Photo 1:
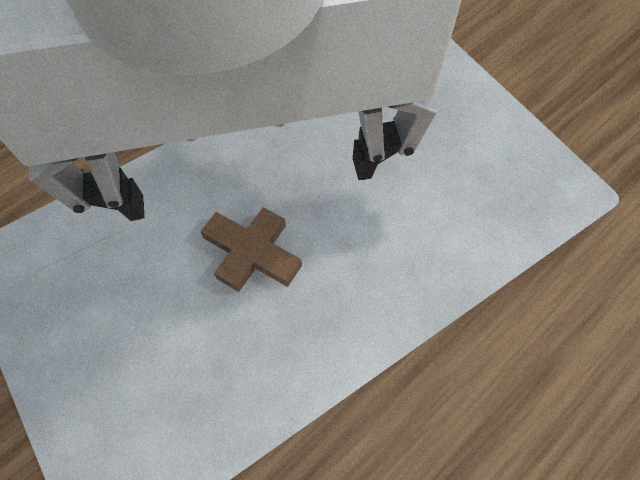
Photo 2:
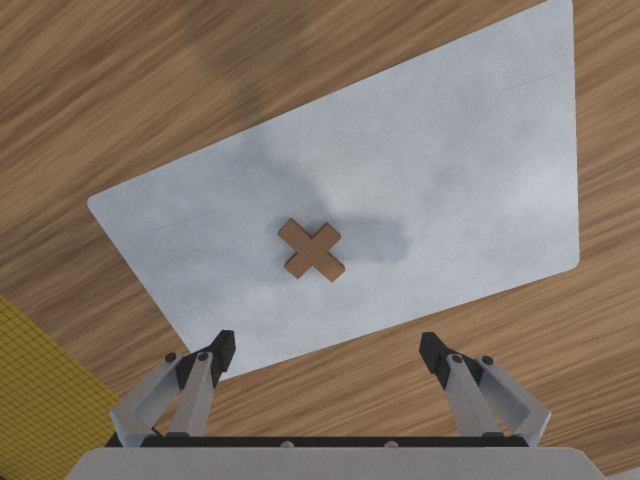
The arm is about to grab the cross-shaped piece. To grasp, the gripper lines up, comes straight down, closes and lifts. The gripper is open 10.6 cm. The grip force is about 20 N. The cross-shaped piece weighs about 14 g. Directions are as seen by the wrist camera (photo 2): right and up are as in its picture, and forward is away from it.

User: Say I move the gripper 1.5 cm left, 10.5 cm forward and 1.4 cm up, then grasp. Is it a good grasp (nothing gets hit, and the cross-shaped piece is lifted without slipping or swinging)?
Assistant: No

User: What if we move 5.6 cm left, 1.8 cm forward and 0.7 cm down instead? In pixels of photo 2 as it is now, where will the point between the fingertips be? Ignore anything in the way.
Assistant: (241, 339)

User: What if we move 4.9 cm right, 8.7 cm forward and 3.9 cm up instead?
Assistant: (377, 260)

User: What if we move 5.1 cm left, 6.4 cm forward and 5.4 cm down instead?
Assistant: (264, 372)

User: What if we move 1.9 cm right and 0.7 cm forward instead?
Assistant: (359, 335)

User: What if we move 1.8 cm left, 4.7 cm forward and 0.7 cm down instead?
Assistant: (302, 324)

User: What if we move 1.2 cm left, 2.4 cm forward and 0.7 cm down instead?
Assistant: (309, 337)

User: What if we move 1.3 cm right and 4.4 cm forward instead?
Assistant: (343, 316)

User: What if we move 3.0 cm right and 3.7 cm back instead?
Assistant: (403, 377)
